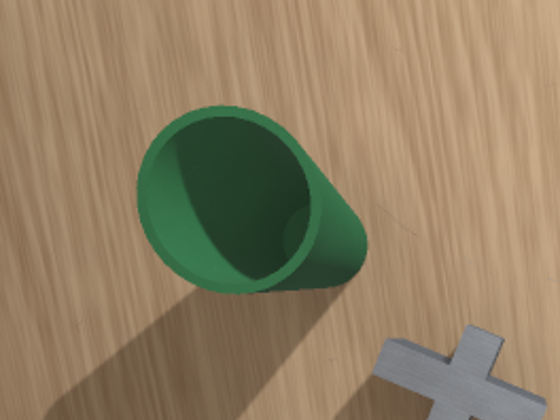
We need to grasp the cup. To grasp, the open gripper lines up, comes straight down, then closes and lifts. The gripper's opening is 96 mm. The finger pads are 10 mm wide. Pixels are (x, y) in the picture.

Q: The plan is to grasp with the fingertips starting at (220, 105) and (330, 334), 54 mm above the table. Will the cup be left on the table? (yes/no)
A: no
